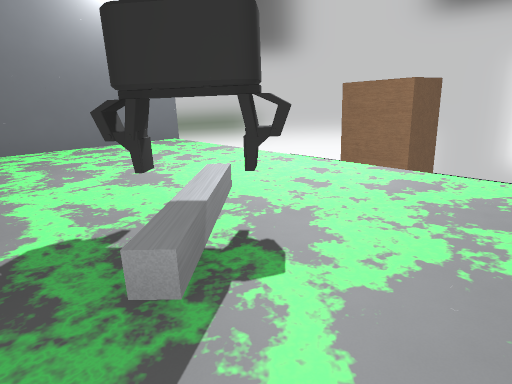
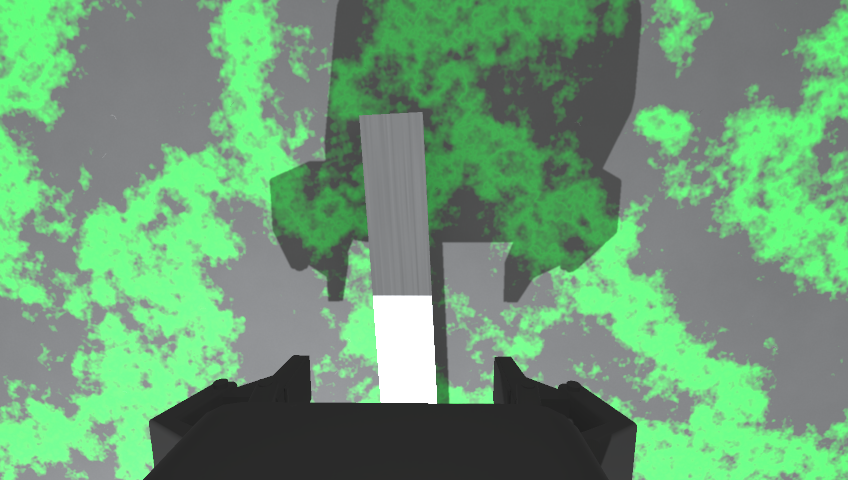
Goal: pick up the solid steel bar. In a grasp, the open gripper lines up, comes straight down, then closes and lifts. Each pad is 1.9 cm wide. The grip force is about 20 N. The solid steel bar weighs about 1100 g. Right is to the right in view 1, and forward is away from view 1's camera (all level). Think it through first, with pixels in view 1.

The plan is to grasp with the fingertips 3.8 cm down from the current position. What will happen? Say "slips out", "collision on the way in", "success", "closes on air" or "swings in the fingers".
Open fingertips: (155, 218) and (248, 217)
Their height above the table: 0.3 cm
Way in: clear.
The fingers overlap it by 2.3 cm from their tips.
Width at the pads: 2.6 cm
Once gripped, the pads press on it head-on.
Weight: about 1100 g
Center of mass: (199, 205), 0.0 cm horizontally from the middle of where it's gripped
The pads can hold that.
Answer: success
